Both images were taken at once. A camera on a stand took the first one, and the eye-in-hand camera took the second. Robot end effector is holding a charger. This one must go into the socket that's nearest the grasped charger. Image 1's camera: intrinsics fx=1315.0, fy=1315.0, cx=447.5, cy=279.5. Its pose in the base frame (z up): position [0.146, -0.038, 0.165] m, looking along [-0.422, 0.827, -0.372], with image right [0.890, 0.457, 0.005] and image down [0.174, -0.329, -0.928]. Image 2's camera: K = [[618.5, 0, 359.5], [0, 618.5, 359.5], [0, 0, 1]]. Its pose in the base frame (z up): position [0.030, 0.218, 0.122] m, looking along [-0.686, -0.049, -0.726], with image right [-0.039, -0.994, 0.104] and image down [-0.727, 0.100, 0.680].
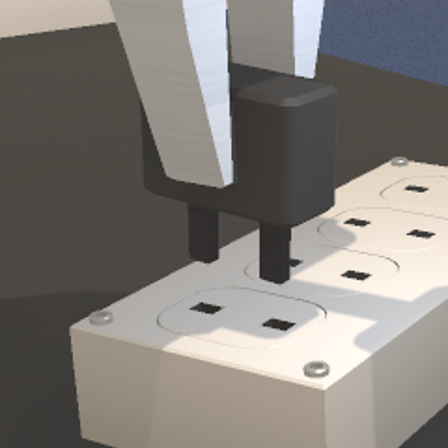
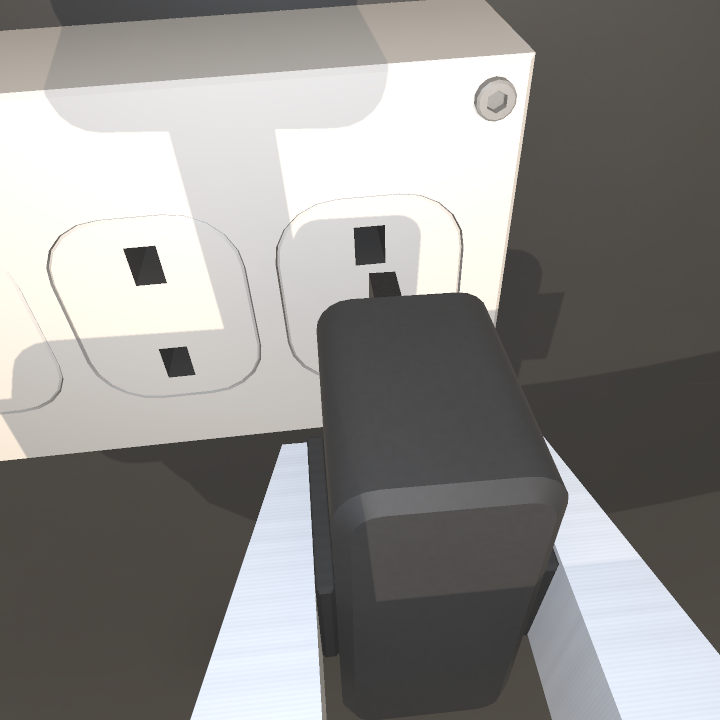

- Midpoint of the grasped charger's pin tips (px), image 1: [239, 270]
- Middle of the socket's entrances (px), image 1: [242, 316]
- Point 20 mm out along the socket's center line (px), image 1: [237, 241]
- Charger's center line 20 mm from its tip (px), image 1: [238, 194]
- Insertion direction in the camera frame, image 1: [0.00, 0.93, 0.37]
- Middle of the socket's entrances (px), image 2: [371, 297]
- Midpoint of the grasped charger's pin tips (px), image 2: [380, 343]
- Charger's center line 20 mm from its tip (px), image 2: [398, 430]
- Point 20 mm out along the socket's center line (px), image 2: [386, 374]
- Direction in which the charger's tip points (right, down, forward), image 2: [-0.10, -0.64, 0.76]
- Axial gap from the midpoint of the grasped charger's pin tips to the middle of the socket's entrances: 13 mm
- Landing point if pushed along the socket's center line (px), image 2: [371, 297]
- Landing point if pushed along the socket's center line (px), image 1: [241, 316]

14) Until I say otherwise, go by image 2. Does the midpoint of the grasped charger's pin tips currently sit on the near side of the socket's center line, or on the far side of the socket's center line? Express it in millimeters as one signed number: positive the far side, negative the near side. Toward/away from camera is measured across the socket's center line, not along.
0

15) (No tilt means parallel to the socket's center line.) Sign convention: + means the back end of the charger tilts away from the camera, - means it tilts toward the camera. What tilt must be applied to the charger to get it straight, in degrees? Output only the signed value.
+3

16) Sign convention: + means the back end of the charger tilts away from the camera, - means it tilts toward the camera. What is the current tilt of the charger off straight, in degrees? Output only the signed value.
-3

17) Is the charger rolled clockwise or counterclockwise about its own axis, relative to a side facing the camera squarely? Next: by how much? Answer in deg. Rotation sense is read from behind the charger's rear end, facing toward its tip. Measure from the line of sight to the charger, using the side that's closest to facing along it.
10° clockwise

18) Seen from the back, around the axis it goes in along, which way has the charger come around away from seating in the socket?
Clockwise

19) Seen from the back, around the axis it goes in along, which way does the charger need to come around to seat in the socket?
Counterclockwise
